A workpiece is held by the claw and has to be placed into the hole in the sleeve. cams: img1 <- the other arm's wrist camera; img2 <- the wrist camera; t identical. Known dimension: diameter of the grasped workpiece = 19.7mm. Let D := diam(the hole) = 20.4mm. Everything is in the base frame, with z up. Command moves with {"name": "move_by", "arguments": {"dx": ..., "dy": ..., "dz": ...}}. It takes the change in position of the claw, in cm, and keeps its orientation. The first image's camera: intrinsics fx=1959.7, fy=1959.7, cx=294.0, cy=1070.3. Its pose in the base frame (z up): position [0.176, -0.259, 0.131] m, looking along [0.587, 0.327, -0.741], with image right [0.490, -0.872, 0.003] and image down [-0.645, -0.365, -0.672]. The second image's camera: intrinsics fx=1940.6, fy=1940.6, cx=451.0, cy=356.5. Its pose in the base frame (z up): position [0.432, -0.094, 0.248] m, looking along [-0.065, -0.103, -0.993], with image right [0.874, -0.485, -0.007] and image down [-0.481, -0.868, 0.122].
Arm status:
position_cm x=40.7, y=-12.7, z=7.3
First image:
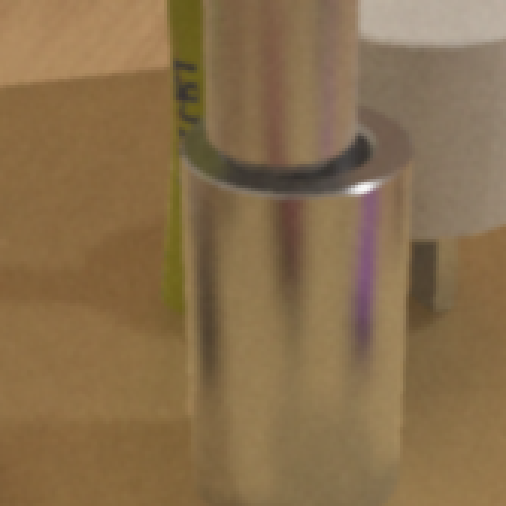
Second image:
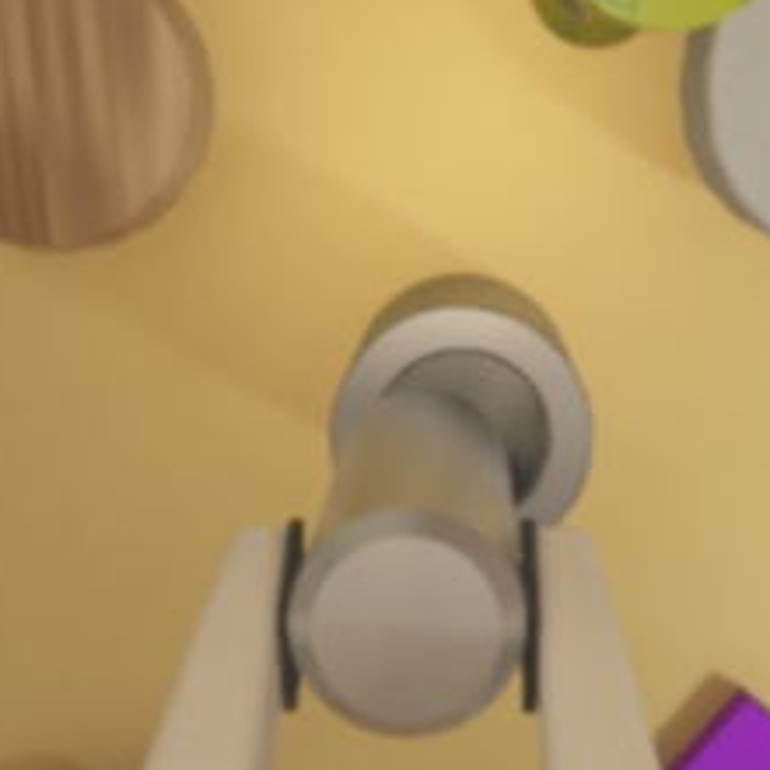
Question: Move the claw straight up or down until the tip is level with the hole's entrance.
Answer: {"name": "move_by", "arguments": {"dx": 0.0, "dy": 0.0, "dz": -0.2}}
